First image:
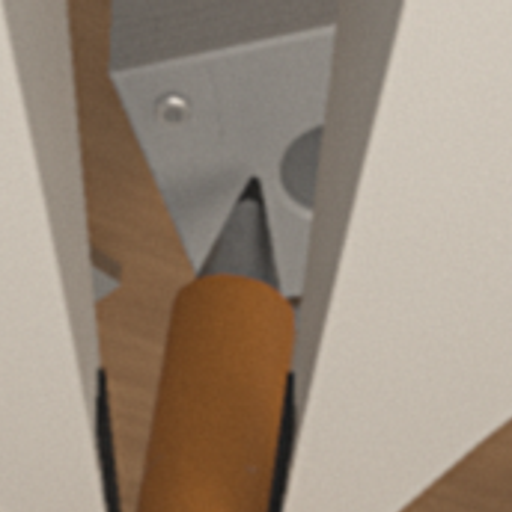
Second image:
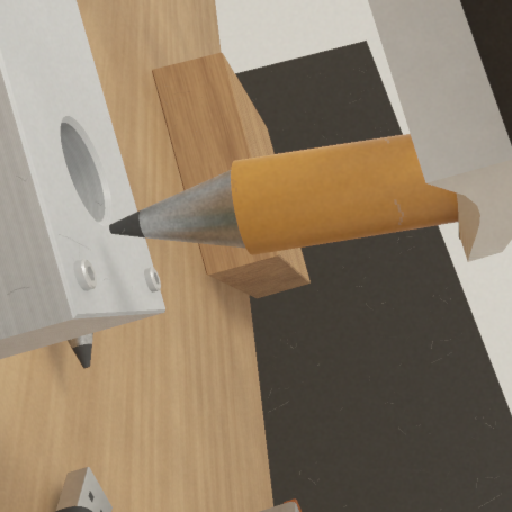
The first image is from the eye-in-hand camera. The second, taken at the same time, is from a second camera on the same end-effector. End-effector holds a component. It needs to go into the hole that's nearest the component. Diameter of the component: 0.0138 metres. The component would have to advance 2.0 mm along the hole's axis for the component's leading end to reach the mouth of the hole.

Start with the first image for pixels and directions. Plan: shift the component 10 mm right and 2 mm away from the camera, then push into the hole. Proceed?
Not yet. Swing the component's tail end 7.1° right, pivoting on its leading end. Then make that move, and slide it straight in.
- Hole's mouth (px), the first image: [343, 175]
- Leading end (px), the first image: [254, 180]
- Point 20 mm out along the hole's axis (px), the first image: [347, 319]
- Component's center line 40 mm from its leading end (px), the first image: [207, 481]
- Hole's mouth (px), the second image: [87, 171]
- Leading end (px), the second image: [111, 229]
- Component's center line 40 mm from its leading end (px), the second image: [389, 185]
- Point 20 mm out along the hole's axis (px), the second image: [222, 136]
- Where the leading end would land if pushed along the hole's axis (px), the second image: [96, 233]
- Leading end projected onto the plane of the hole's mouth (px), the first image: [254, 166]
